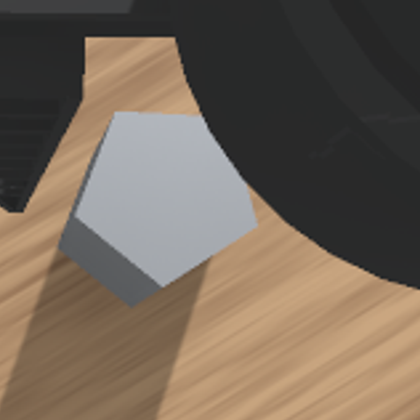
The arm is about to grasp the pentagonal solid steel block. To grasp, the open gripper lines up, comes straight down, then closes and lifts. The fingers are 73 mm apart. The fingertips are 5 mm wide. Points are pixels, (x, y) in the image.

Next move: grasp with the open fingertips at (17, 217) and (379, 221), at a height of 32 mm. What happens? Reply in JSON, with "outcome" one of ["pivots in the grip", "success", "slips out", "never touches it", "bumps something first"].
{"outcome": "success"}
